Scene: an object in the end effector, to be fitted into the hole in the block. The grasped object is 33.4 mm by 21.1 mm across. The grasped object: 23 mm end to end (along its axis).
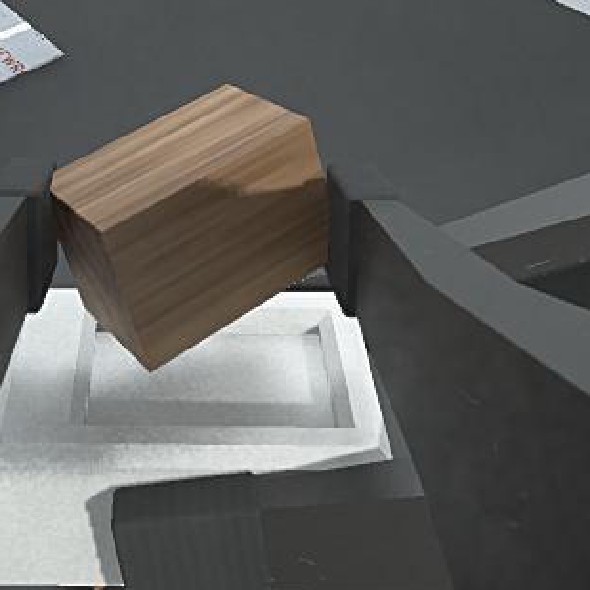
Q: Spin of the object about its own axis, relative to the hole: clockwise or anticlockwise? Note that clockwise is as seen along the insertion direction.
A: Anticlockwise
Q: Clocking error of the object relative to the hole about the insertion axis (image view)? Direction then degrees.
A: CCW 31 deg
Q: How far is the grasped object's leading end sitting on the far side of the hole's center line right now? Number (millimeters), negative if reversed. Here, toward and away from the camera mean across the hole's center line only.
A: 3
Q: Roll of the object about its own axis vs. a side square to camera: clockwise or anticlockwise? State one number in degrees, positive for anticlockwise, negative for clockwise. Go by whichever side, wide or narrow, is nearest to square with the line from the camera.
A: 22
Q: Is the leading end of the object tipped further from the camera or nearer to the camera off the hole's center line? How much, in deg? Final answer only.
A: Further, 1°
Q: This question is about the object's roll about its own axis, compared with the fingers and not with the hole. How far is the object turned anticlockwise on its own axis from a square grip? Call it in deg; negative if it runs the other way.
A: 31
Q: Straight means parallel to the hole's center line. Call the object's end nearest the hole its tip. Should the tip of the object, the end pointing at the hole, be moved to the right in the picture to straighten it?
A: No
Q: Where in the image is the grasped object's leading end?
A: (211, 282)
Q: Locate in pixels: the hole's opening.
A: (209, 362)
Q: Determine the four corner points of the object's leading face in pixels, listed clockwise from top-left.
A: (85, 309), (262, 207), (342, 255), (150, 373)
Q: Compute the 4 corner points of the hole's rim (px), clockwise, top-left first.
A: (96, 313), (319, 316), (339, 417), (83, 415)
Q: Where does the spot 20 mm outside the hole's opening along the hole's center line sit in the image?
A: (213, 249)
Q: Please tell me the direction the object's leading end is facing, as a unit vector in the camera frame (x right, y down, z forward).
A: [0.26, 0.88, 0.40]
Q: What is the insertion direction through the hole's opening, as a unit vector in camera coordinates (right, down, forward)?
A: [-0.02, 0.91, 0.41]
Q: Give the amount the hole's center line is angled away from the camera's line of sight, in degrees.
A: 52°
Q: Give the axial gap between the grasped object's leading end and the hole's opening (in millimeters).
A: 13 mm
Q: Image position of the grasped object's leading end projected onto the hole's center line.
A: (211, 292)
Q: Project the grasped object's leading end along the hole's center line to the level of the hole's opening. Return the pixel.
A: (209, 351)
